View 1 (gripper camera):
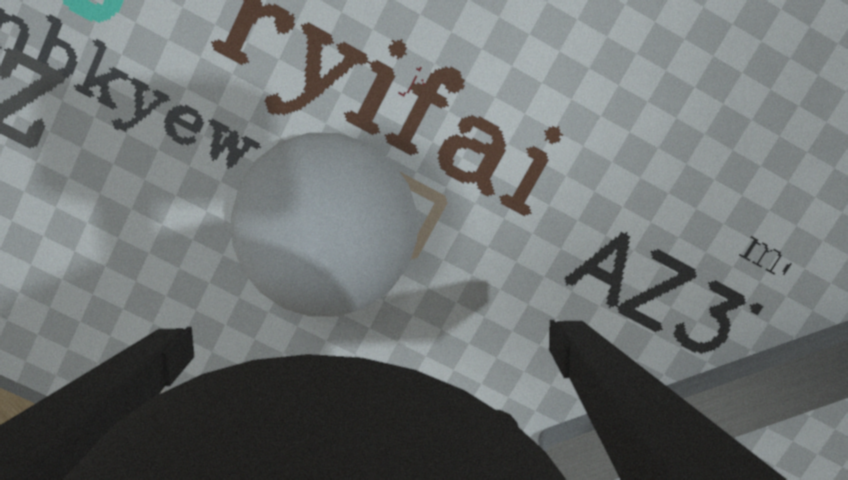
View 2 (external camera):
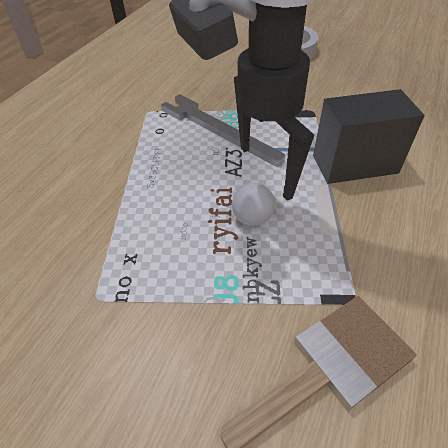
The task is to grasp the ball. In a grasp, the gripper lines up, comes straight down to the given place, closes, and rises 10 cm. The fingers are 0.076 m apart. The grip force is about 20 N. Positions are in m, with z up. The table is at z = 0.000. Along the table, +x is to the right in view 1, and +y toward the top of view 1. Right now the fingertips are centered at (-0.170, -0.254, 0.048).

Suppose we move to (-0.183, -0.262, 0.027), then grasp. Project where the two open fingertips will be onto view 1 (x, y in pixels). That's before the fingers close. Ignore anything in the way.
(172, 341) and (481, 335)

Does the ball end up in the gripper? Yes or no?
No
